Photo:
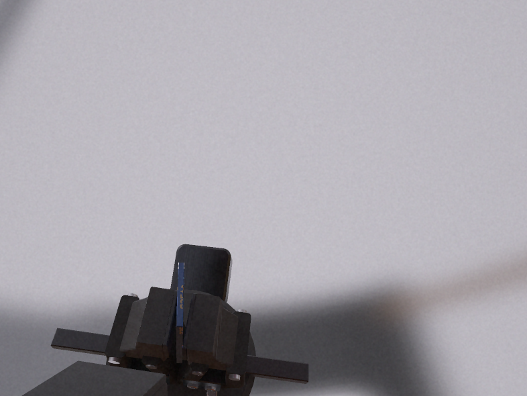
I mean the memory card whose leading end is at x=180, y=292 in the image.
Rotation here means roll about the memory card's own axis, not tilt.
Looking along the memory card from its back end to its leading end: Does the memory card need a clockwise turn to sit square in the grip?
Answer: no

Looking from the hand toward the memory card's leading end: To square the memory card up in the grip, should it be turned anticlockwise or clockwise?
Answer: anticlockwise
